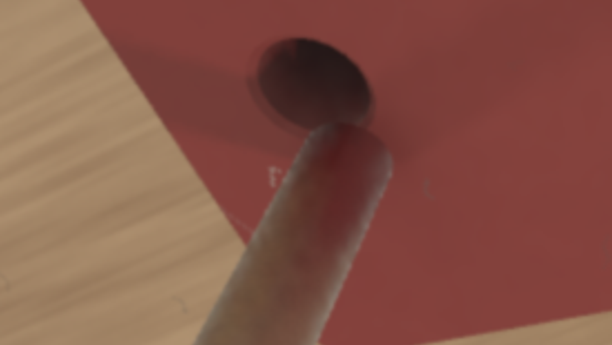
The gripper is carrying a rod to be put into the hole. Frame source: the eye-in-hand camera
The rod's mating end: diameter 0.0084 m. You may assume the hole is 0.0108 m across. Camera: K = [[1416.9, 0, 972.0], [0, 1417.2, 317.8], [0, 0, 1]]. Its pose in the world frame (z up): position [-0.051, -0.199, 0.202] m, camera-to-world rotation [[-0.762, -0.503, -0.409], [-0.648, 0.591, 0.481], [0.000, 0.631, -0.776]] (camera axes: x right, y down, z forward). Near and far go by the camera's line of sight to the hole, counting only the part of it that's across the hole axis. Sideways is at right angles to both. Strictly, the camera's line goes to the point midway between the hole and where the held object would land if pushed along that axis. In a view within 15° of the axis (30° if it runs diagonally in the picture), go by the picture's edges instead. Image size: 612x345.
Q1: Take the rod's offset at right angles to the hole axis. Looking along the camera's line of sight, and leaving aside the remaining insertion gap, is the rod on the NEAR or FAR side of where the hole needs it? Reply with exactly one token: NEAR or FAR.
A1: FAR

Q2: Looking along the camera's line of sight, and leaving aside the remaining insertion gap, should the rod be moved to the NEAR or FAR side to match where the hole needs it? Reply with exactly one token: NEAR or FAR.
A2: NEAR

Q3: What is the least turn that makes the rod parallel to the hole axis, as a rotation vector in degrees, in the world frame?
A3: [-4, 3, 0]

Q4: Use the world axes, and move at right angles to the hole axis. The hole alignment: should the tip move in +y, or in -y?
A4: -y

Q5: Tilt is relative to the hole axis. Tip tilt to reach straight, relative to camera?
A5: 4° toward the camera.

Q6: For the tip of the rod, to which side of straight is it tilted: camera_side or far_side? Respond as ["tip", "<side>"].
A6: ["tip", "far_side"]

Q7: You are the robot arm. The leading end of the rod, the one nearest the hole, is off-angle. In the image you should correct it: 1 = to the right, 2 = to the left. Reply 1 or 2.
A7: 1

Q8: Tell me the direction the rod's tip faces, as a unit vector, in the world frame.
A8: [0.05, 0.07, -1.00]

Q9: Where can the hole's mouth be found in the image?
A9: [311, 90]

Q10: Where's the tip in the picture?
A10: [348, 159]

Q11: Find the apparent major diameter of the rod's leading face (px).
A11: 92

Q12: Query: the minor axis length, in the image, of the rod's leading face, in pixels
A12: 68

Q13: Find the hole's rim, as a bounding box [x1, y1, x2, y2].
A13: [254, 41, 367, 137]

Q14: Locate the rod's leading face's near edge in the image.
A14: [368, 130]

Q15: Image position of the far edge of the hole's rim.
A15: [288, 126]

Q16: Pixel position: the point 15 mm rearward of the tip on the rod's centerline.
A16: [305, 245]

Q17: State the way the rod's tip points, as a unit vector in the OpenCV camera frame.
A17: [-0.08, -0.61, 0.79]

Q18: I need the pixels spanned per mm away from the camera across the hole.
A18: 8.0

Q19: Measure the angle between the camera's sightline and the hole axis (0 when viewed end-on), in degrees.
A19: 38

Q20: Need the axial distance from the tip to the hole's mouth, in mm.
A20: 3.1

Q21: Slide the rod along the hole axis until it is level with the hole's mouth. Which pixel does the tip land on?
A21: [358, 142]

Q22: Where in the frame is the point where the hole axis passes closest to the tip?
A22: [299, 106]

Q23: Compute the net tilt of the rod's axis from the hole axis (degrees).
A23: 5
